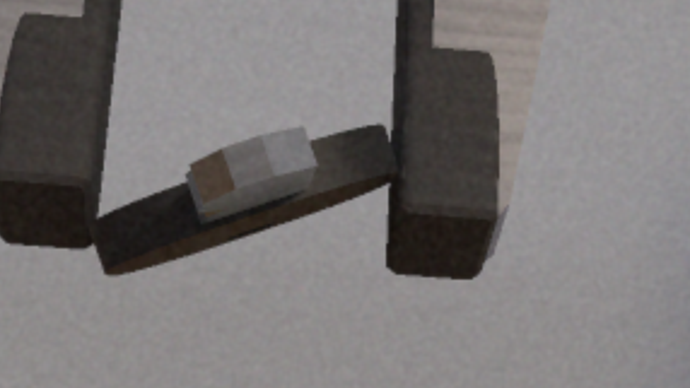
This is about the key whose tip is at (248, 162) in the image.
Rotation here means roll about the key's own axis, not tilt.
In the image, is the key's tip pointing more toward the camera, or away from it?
toward
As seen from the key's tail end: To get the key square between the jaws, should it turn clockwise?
no
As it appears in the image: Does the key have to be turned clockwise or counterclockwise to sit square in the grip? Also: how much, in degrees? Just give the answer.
clockwise, 23°
